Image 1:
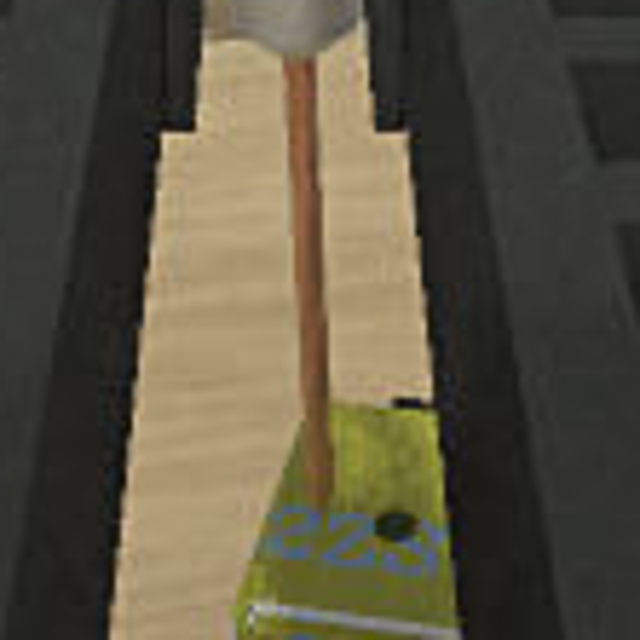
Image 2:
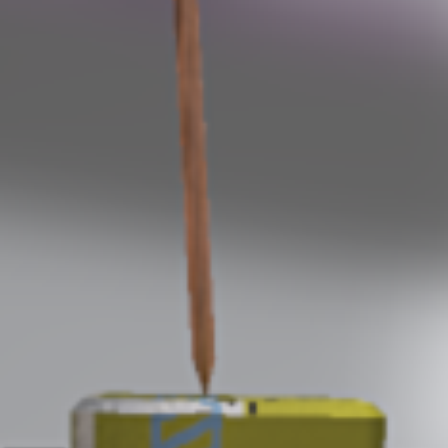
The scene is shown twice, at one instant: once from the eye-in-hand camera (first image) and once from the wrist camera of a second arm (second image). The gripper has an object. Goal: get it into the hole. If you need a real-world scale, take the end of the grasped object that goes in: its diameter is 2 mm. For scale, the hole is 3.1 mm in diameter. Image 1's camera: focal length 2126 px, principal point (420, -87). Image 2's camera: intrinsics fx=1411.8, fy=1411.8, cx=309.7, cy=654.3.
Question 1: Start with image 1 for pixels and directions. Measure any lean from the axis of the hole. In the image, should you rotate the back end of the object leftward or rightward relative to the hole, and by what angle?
Rightward, 2°
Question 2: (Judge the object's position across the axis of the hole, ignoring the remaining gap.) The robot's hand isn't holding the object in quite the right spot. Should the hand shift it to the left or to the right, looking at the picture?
It should shift it to the right.
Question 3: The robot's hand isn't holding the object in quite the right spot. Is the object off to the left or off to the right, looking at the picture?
It's off to the left.
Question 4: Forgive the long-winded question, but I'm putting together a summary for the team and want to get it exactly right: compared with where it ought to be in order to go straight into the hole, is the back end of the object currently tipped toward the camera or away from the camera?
Toward
